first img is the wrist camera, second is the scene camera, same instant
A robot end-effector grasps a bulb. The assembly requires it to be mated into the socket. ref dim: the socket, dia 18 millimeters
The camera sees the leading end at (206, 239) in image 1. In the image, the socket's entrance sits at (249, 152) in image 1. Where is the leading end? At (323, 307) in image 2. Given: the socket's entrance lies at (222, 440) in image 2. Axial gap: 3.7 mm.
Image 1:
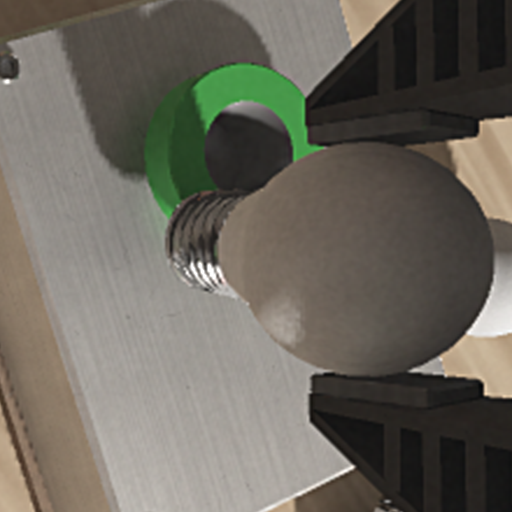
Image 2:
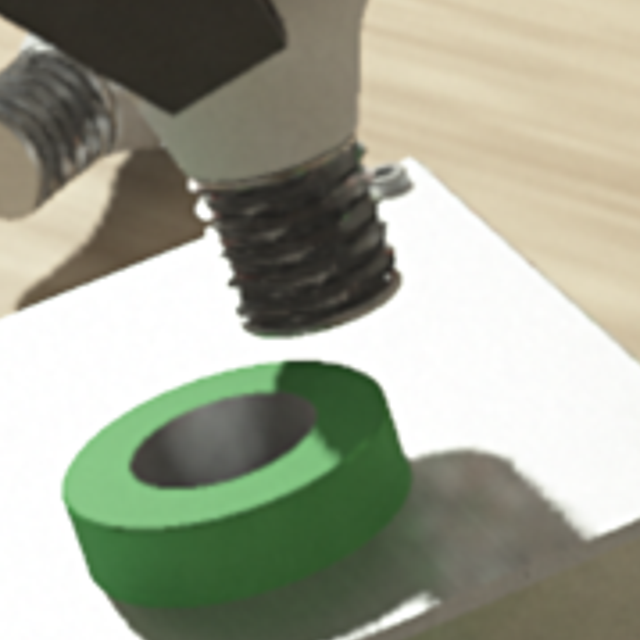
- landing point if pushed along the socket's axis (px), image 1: (195, 240)
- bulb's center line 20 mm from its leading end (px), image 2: (262, 115)
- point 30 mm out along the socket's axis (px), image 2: (126, 157)
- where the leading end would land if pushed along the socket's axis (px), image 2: (334, 340)
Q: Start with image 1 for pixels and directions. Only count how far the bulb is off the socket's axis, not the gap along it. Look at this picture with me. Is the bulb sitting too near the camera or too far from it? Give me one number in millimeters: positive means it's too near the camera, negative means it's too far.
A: +13 mm
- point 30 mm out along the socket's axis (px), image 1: (374, 125)
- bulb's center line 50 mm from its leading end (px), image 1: (452, 270)
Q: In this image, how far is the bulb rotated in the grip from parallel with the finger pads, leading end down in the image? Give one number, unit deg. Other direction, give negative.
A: -5
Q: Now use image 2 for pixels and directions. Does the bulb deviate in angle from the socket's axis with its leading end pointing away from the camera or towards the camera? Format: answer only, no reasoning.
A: towards
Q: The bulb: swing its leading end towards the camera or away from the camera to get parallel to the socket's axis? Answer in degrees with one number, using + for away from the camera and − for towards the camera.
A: +5
